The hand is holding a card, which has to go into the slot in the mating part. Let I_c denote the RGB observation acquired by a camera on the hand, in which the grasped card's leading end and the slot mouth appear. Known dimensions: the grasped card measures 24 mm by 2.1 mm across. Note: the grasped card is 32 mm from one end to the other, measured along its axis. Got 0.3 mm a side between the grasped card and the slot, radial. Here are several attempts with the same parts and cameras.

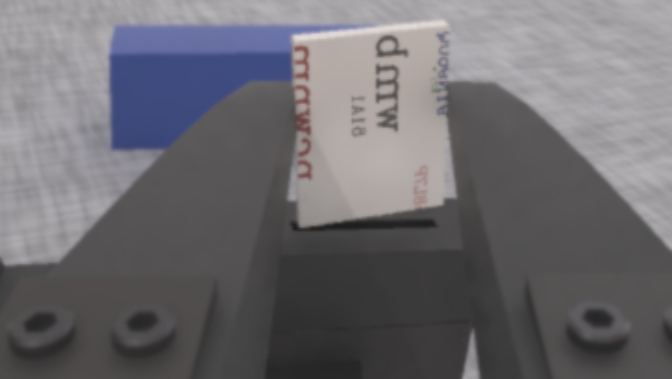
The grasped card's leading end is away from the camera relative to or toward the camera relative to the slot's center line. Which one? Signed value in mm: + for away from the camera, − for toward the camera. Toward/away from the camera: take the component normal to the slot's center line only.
-2.1
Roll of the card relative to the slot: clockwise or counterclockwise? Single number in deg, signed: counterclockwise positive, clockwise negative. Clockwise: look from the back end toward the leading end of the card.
2
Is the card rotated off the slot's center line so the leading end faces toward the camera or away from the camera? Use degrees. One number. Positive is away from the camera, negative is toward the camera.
4

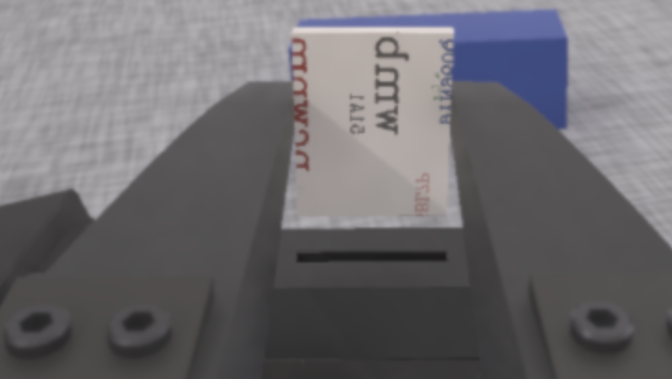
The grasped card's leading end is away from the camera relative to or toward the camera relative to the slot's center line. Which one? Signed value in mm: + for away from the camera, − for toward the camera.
0.0
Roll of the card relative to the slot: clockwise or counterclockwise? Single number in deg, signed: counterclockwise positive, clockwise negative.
0
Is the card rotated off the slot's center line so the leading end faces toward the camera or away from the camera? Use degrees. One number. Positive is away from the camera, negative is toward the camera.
0

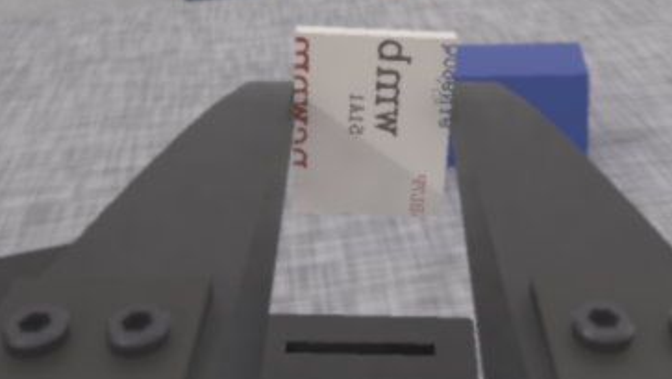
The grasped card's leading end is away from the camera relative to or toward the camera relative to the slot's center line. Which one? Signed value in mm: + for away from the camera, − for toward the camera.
6.2
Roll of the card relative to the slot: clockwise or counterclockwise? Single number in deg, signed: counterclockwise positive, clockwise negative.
2
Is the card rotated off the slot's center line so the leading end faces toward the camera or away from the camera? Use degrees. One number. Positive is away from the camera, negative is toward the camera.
2

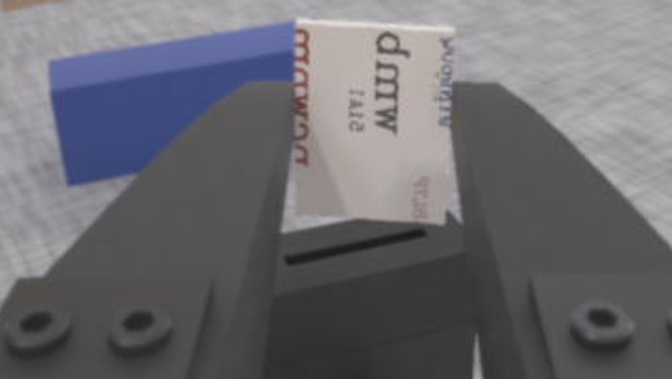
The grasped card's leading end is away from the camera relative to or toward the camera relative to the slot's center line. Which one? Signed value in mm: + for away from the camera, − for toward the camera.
-3.8
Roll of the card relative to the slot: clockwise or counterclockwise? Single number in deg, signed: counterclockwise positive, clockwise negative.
-28
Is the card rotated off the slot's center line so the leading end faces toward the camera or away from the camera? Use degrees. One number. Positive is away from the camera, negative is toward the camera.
-3
